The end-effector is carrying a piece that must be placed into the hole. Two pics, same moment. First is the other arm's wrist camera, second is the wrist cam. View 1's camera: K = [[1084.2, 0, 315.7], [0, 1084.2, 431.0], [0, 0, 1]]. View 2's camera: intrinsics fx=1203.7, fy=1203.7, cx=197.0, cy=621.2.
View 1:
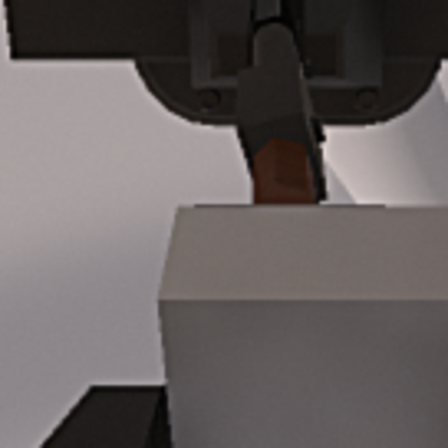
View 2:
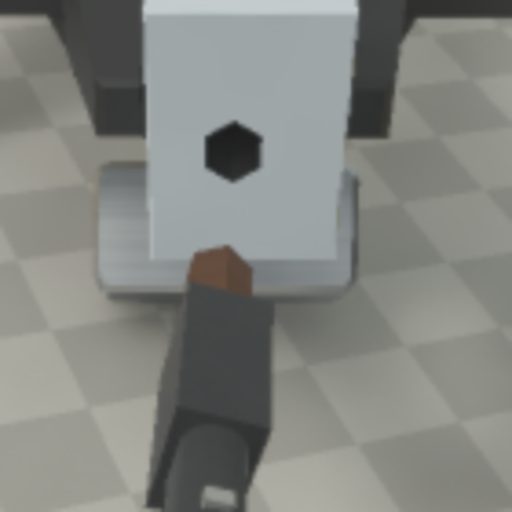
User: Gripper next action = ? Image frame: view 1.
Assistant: Swing the piece's back end 3° right, pivoting on its tip. Turn it 15° counterclockwise, as seen from its back end. Shift the piece 2.1 mm right. Then slide it straight in.
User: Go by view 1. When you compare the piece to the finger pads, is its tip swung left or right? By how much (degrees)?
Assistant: 3° right
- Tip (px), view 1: x=284, y=212
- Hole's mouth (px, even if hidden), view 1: x=299, y=346
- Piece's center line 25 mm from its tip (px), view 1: x=280, y=128
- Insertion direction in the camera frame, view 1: [0.00, 0.62, -0.78]
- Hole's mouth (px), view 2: x=233, y=152
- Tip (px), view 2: x=219, y=273
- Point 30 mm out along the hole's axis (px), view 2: x=238, y=283
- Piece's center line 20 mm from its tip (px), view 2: x=212, y=382
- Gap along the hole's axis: 27.4 mm
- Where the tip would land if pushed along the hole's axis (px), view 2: x=216, y=155
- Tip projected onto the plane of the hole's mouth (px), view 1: x=278, y=342
